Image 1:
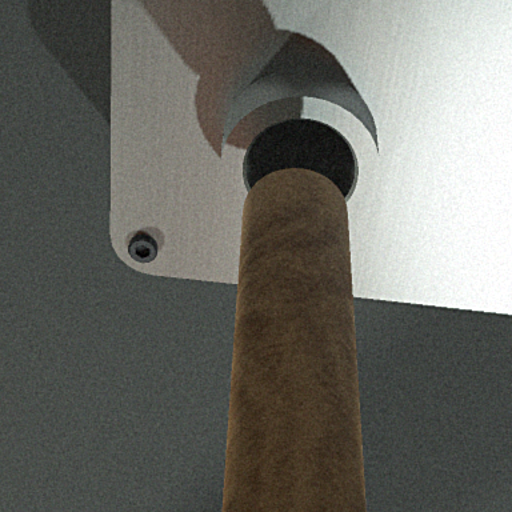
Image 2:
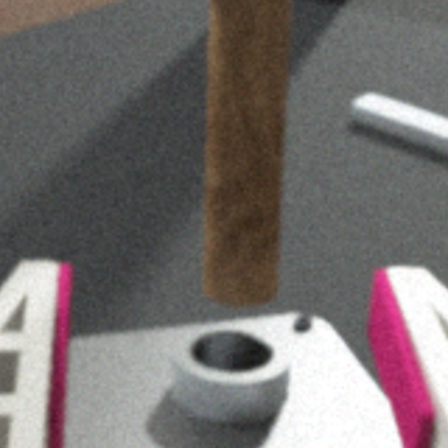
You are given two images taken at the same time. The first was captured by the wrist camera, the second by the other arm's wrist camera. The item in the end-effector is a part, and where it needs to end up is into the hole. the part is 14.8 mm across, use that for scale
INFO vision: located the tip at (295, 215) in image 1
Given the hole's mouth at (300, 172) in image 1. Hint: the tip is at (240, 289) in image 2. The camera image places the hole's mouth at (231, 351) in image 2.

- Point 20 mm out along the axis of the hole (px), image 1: (301, 246)
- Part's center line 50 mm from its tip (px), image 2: (249, 45)
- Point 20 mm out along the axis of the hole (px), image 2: (234, 261)
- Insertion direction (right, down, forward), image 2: [0.00, 0.95, 0.32]
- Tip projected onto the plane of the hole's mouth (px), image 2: (238, 353)
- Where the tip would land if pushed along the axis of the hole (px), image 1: (295, 164)
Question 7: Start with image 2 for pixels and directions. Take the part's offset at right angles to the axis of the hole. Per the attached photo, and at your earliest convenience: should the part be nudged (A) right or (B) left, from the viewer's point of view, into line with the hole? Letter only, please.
B
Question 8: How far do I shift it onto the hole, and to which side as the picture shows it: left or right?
1.3 mm to the left
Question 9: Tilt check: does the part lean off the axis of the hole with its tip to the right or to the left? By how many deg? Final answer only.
0°
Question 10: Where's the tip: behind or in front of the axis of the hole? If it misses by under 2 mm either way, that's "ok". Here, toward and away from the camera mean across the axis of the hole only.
ok
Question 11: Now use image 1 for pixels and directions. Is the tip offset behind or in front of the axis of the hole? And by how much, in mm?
In front, 1.3 mm
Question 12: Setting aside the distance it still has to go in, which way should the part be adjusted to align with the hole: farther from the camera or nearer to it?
Farther
